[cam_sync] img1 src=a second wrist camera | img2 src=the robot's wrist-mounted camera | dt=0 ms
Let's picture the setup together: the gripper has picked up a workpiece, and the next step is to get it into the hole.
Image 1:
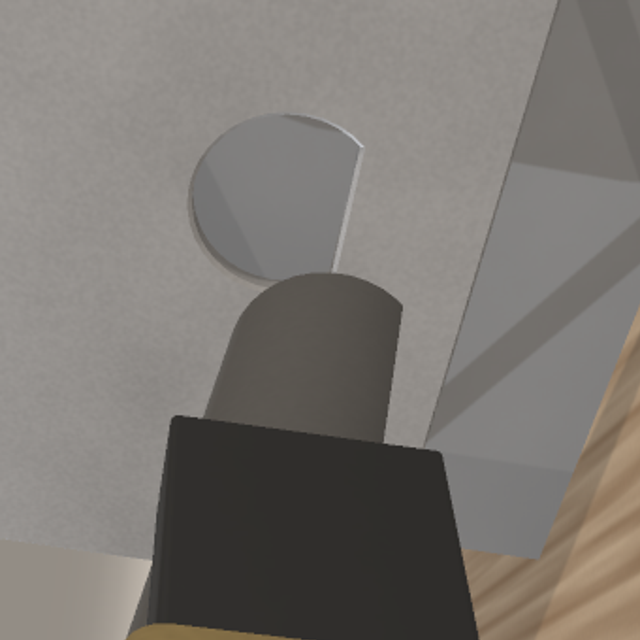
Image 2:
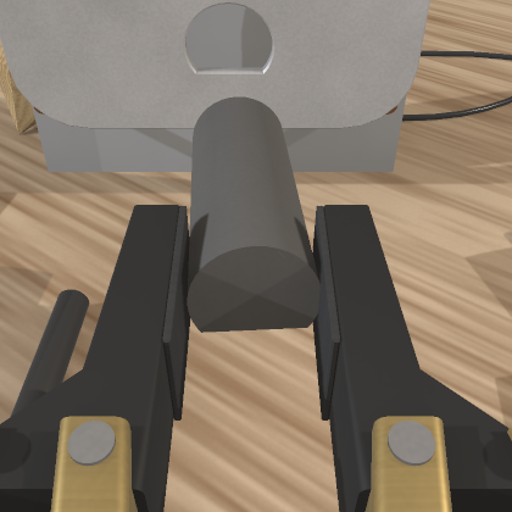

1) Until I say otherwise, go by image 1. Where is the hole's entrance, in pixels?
(286, 208)
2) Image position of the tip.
(327, 366)
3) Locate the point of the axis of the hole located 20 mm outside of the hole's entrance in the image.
(283, 300)
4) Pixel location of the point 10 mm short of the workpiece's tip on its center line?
(315, 421)
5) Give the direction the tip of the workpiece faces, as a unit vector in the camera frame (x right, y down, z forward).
[0.14, -0.59, 0.80]
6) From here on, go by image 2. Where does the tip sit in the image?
(238, 139)
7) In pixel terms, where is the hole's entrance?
(229, 47)
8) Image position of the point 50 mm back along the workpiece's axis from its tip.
(253, 293)
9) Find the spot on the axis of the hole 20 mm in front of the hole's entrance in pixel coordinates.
(226, 87)
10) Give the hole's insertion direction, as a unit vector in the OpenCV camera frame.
[0.00, -0.64, 0.77]
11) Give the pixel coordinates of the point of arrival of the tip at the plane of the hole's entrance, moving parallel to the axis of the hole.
(240, 62)
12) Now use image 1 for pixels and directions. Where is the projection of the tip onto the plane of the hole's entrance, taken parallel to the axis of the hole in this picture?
(325, 191)
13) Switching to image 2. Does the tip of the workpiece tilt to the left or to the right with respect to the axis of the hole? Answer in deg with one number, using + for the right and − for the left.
-3.1
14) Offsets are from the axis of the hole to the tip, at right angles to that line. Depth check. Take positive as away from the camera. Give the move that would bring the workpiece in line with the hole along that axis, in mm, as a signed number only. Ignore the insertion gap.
-3.7
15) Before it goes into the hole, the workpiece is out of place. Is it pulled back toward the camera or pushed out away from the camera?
Pushed out
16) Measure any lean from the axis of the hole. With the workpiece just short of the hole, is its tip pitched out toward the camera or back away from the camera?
Back away from the camera
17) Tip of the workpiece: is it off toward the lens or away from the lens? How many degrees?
Away from the lens, 7.6°
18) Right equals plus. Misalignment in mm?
3.0 mm
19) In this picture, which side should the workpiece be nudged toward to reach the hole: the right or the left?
It should be nudged toward the left.
